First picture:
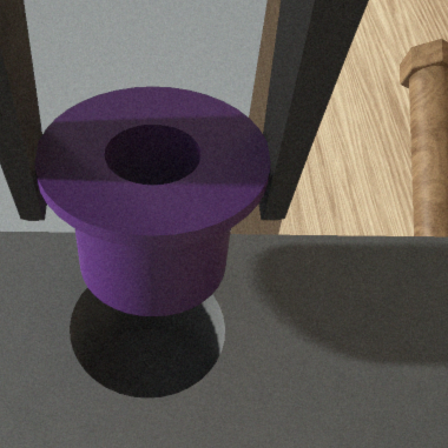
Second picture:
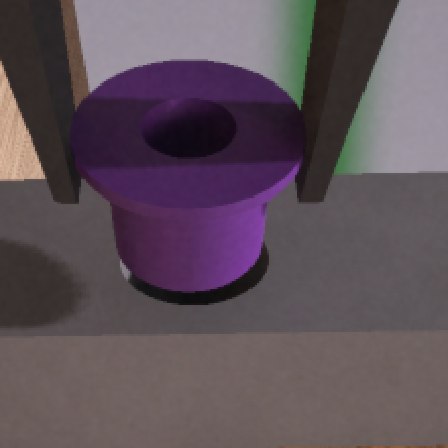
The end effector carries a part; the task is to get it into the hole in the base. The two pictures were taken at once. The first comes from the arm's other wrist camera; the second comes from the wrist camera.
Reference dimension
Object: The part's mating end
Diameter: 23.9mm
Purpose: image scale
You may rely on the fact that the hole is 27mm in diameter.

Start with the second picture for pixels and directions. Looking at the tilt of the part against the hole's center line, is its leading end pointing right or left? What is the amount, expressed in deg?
1° left

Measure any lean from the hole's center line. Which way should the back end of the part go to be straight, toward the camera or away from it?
Away from the camera, by 9°.

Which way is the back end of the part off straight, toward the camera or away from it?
Toward the camera, by 9°.

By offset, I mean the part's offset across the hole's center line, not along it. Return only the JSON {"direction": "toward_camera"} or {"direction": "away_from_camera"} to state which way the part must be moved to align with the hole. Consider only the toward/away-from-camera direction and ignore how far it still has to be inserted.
{"direction": "away_from_camera"}

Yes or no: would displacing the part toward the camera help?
No

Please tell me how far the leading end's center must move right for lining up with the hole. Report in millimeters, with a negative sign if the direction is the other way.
0.9
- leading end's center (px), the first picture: (153, 260)
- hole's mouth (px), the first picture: (147, 327)
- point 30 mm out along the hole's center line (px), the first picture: (149, 209)
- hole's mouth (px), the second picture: (194, 256)
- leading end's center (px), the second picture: (188, 236)
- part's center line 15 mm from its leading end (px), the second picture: (188, 158)
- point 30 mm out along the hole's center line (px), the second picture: (191, 89)
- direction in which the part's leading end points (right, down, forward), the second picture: [0.00, 0.54, 0.84]
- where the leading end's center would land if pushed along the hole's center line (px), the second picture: (189, 281)
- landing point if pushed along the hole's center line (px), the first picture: (152, 292)
